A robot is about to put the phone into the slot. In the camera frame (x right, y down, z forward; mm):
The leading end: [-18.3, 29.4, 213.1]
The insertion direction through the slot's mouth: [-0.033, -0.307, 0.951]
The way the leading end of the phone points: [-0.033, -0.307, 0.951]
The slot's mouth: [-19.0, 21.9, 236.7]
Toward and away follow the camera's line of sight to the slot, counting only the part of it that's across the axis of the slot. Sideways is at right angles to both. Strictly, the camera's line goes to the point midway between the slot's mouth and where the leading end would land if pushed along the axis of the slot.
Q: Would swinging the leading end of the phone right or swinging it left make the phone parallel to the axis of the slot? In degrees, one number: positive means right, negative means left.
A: 0
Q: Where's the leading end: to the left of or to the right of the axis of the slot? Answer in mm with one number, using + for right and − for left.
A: -0.2
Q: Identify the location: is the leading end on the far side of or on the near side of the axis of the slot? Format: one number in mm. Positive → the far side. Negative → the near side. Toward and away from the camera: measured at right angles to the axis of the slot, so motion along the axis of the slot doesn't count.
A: -0.1
